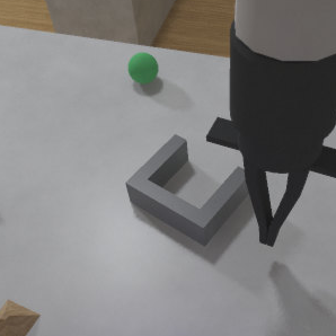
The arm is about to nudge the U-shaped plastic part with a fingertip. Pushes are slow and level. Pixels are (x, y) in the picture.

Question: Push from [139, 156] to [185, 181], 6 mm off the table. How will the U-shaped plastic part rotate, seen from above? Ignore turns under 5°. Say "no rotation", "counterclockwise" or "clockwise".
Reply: clockwise
